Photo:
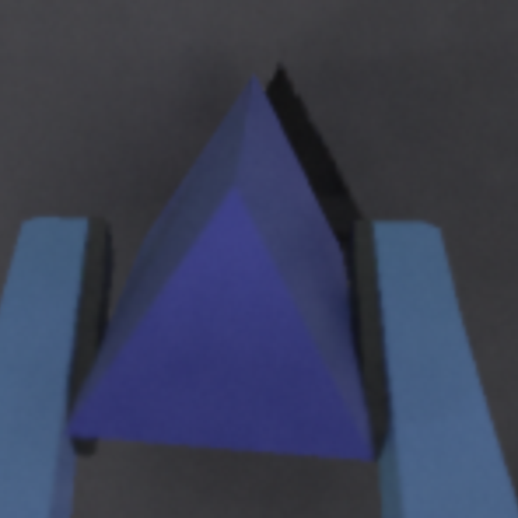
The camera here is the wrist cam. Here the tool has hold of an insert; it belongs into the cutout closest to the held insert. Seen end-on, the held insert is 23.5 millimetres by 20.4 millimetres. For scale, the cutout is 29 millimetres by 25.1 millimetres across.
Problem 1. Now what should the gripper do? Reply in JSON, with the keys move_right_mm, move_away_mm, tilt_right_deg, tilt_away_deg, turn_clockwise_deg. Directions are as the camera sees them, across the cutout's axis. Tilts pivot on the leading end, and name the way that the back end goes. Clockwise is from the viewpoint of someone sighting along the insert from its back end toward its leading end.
{"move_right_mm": 3.3, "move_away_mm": 3.2, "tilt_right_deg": 3, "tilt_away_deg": 0, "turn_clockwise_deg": -3}

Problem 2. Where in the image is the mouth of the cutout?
[275, 206]

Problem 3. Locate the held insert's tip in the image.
[246, 190]

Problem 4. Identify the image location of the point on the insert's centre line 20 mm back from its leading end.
[239, 243]

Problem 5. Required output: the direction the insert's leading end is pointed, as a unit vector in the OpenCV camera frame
[0.06, -0.34, 0.94]

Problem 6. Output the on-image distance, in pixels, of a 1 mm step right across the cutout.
8.3

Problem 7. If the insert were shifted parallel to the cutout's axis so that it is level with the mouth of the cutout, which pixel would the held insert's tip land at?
[246, 183]

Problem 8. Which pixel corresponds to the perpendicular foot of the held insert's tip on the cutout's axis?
[276, 214]
